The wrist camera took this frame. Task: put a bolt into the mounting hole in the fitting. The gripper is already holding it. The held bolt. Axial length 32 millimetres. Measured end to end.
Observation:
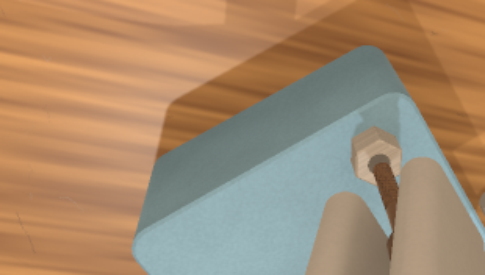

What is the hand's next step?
It's lined up and straight, so guide it straight in.

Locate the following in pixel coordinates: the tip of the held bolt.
(382, 170)

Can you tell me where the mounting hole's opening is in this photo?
(379, 164)

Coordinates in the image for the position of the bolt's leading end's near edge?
(378, 162)

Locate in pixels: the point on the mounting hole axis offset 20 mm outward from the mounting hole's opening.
(397, 211)

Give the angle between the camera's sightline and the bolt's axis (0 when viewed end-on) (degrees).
28

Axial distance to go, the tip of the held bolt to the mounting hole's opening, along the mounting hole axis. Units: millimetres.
3 mm

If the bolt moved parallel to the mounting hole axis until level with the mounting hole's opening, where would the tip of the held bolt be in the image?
(379, 164)

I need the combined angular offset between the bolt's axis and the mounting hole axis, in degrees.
1
